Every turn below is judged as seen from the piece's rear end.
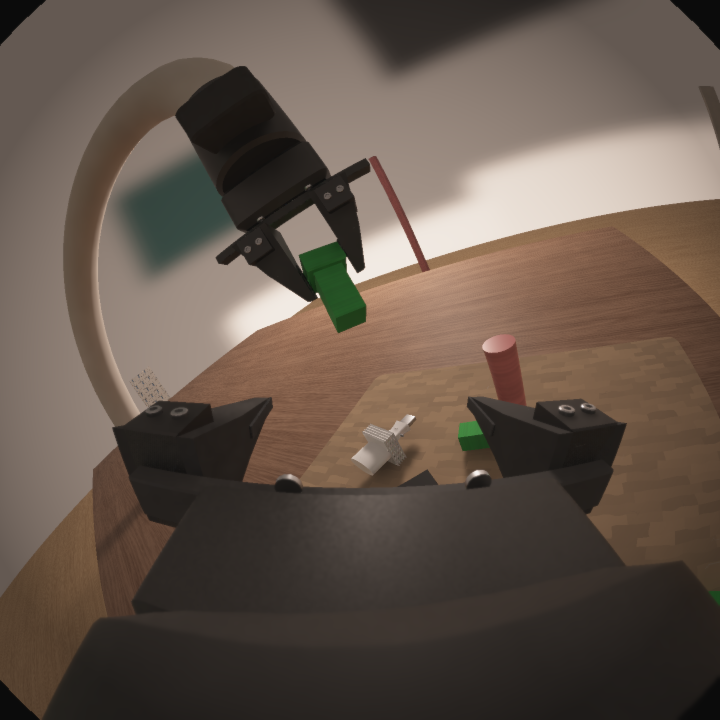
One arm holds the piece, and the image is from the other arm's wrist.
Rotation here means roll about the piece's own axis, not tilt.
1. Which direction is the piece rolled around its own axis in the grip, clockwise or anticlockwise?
Anticlockwise
